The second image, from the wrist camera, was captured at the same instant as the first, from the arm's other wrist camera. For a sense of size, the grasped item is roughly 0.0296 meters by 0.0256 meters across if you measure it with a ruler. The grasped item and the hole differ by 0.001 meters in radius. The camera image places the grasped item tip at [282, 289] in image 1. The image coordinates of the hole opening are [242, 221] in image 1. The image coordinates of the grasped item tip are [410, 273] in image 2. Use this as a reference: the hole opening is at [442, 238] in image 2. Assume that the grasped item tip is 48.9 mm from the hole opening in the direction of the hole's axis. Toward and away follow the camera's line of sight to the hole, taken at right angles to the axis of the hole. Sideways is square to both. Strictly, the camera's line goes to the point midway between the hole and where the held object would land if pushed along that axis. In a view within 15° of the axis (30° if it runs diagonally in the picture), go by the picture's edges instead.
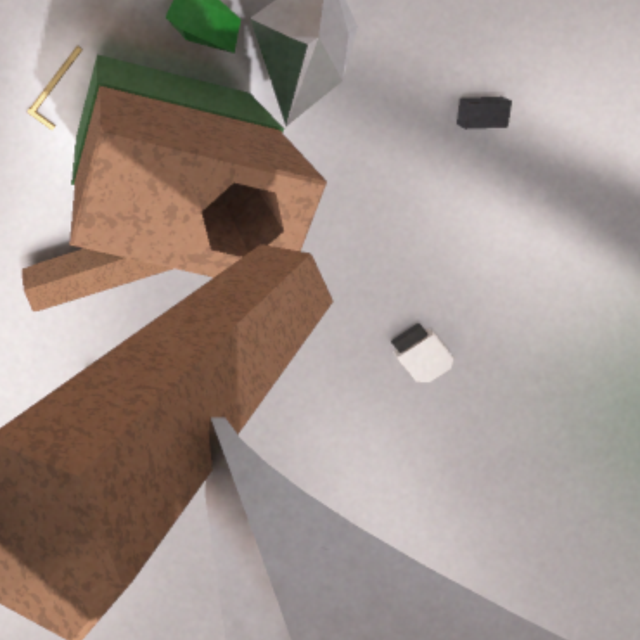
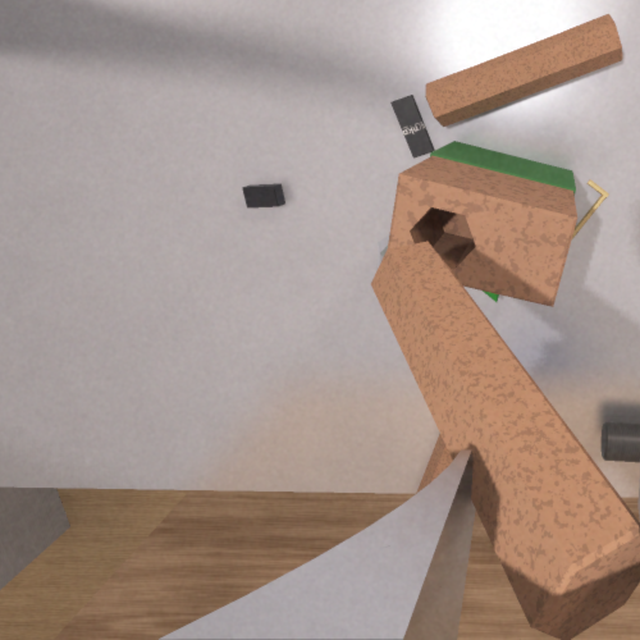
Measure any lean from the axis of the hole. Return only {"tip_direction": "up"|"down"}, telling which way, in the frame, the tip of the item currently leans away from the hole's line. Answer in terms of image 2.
{"tip_direction": "up"}
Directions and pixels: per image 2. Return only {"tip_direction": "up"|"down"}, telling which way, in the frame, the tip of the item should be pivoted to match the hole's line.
{"tip_direction": "down"}
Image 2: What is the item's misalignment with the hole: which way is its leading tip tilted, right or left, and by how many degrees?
Left, 30 degrees
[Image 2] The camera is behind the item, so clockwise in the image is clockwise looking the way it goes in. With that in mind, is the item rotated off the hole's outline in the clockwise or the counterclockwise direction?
It's rotated off in the counterclockwise direction.
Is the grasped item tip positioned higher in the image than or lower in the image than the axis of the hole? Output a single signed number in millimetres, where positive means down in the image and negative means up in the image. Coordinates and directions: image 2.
-0.4
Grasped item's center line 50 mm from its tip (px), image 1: [226, 345]
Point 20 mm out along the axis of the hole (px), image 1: [255, 245]
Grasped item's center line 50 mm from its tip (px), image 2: [456, 350]
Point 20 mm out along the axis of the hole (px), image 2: [433, 251]
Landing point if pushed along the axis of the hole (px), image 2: [439, 237]
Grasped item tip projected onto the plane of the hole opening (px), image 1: [247, 222]
